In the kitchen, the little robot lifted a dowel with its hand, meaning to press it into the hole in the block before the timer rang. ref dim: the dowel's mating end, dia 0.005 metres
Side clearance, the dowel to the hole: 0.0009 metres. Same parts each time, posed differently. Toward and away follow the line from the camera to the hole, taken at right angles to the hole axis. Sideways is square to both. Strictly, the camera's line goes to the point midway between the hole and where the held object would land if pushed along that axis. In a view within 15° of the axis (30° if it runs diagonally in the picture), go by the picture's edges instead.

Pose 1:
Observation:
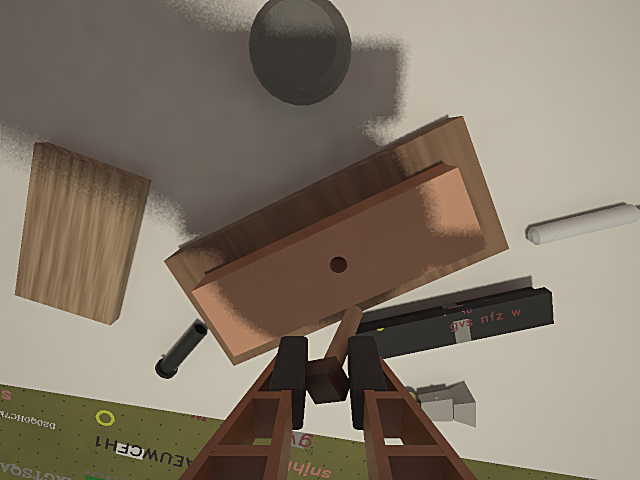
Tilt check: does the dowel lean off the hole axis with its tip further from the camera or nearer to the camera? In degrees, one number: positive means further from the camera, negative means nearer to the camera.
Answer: -4.1
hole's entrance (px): [338, 264]

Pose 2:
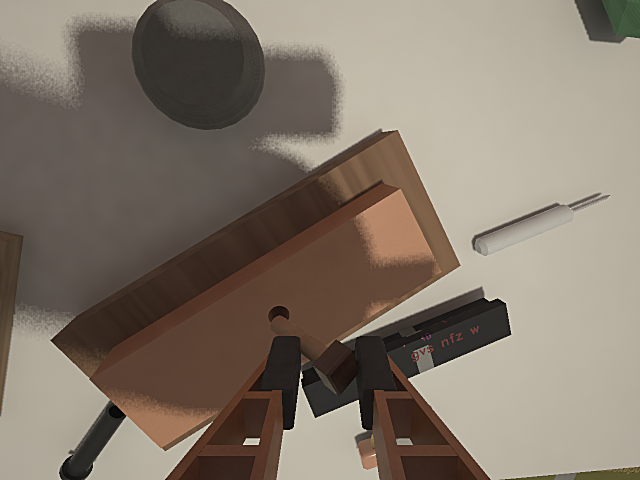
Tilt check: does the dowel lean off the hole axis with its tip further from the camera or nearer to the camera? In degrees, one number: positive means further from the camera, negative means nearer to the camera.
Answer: 0.0
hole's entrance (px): [278, 315]

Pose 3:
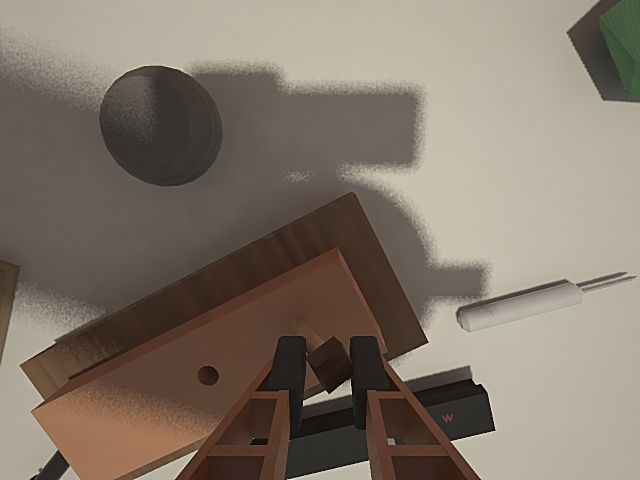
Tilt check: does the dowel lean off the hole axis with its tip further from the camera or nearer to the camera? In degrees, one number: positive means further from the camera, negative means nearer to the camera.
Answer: 15.2
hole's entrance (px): [208, 375]

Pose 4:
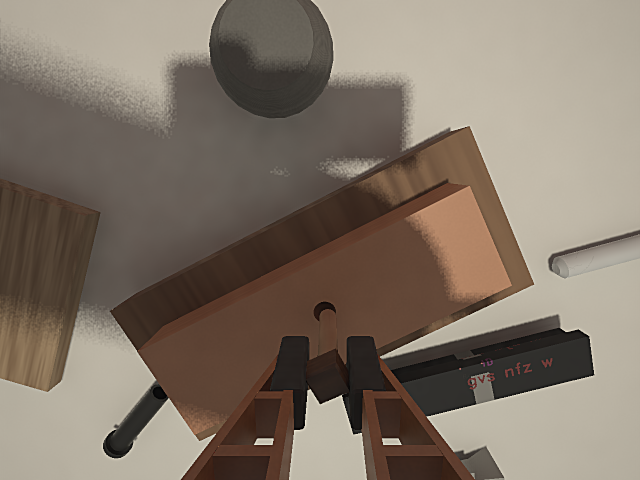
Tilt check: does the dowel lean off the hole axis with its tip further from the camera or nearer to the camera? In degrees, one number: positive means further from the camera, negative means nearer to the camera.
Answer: -3.8
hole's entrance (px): [324, 312]

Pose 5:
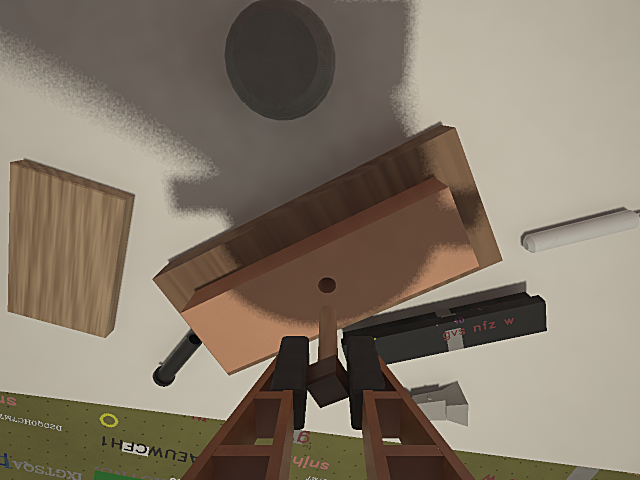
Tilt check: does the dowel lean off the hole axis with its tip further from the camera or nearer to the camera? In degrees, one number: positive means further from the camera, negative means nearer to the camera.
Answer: 0.0
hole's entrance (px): [327, 285]

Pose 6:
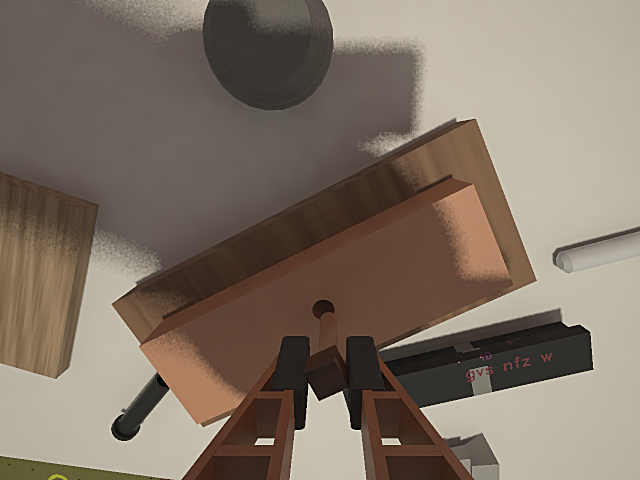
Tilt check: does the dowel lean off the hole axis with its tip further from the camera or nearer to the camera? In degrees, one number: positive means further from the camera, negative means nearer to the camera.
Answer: 4.3
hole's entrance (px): [323, 310]

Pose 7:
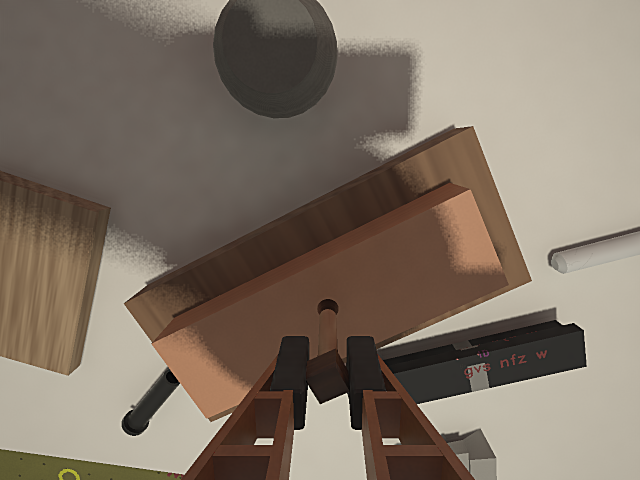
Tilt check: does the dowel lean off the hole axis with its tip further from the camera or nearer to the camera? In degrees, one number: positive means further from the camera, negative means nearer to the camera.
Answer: 0.0
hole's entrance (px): [327, 308]
